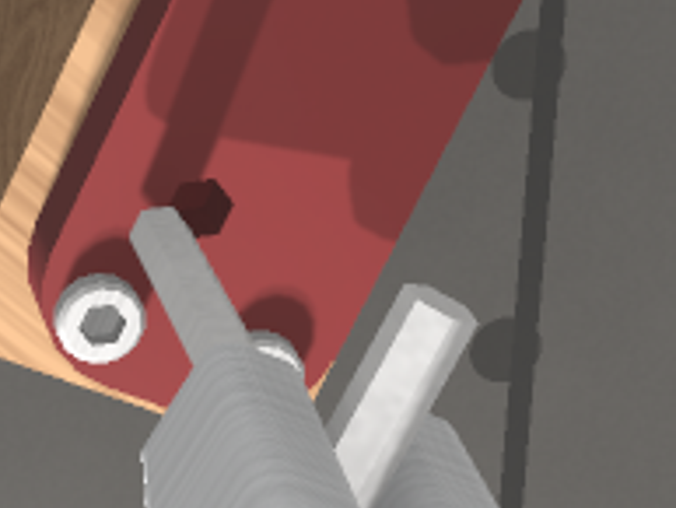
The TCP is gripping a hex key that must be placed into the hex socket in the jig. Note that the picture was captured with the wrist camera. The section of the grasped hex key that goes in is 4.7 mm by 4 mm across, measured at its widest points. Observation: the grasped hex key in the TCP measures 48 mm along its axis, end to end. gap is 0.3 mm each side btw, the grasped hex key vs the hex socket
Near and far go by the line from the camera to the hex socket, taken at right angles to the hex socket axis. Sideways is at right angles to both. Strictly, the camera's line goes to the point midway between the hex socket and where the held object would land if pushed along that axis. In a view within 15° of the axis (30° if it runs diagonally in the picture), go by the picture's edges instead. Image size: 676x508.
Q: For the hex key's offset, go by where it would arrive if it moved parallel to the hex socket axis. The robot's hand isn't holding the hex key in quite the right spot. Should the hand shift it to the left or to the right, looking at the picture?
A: It should shift it to the right.
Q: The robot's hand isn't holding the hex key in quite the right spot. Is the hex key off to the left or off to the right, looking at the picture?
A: It's off to the left.
